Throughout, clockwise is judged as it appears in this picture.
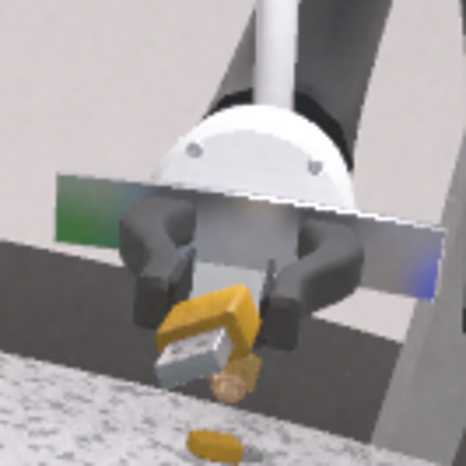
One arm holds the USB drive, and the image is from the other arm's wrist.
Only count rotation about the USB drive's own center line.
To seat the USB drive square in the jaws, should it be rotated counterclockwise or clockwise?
Clockwise

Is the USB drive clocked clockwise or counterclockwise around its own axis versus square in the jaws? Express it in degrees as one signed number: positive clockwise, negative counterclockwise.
-28
